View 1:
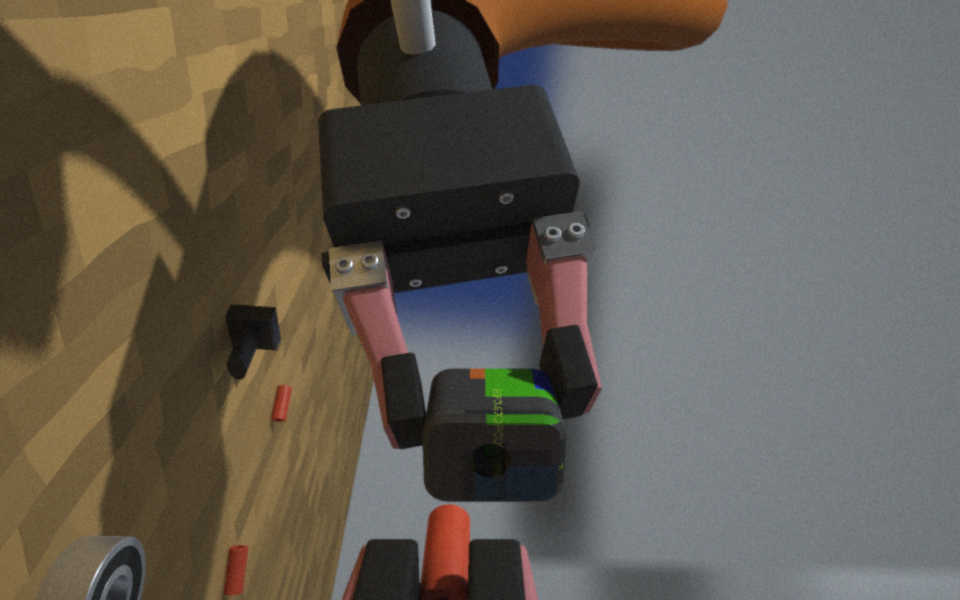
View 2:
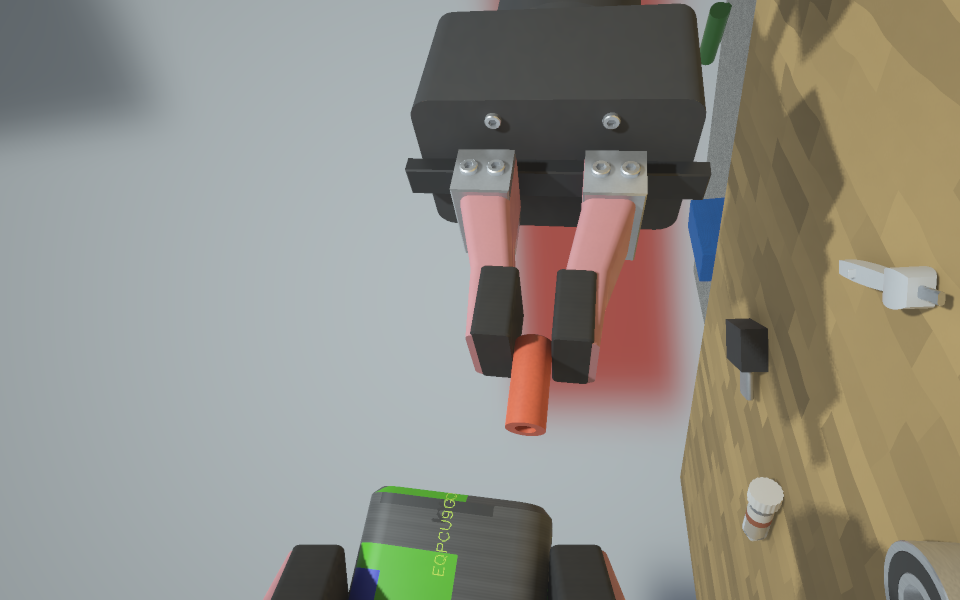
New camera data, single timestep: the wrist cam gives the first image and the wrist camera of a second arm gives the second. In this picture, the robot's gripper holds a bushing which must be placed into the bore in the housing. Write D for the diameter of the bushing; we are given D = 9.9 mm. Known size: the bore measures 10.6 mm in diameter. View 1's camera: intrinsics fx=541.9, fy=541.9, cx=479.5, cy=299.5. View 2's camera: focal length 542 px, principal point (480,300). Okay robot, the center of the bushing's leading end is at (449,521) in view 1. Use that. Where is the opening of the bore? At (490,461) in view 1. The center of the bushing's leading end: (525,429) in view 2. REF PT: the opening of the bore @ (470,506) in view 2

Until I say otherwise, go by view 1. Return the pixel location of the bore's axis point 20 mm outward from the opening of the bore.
(492,513)
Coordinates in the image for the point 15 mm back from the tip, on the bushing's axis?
(445,572)
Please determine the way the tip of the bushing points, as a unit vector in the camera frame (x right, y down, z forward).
[0.00, -0.32, 0.95]
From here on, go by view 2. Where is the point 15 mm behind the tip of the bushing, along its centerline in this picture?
(531,372)
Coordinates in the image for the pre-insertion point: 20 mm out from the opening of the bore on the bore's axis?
(482,419)
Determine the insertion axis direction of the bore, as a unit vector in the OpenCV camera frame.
[-0.14, 0.85, -0.51]
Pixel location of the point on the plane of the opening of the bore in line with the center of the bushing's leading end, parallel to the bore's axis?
(516,514)
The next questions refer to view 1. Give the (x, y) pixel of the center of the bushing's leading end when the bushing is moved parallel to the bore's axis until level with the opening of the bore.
(452,470)
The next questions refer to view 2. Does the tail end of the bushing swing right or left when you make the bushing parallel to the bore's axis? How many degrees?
0.0 deg
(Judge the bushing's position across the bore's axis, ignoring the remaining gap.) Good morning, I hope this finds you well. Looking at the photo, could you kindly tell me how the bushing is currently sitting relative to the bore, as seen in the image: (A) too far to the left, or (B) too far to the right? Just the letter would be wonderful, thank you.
B
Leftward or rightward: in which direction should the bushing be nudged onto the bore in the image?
Leftward
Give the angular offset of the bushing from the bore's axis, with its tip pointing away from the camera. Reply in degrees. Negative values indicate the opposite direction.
0.0
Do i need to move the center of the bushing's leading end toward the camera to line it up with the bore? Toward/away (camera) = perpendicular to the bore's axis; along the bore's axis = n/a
yes
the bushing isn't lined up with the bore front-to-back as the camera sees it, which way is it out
back, away from the camera
